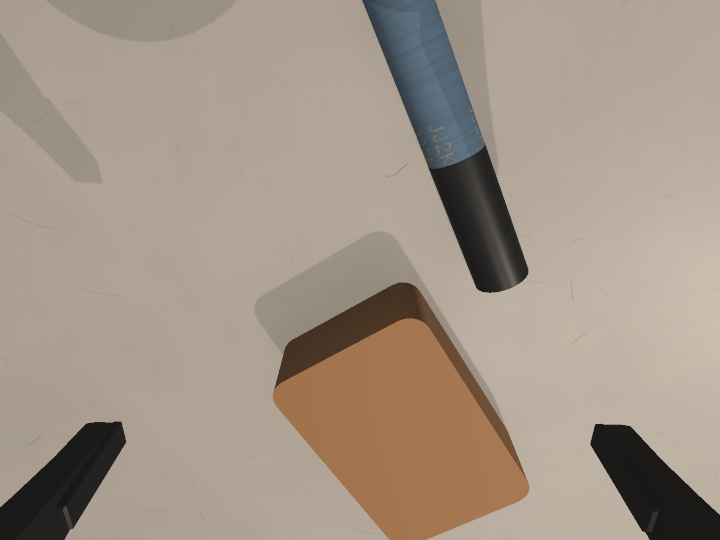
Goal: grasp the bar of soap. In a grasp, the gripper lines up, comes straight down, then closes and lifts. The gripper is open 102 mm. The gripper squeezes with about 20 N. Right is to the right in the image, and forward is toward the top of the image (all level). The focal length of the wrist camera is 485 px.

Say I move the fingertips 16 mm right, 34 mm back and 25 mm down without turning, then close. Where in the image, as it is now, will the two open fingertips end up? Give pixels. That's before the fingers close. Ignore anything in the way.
(237, 462) and (586, 463)

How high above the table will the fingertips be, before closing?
34 mm

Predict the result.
The fingers miss it, and close on air.

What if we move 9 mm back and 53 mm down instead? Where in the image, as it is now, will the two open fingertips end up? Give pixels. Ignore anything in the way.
(203, 338) and (514, 340)

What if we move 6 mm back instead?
(130, 451) and (586, 453)

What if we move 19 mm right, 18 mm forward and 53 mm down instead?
(253, 262) and (587, 264)
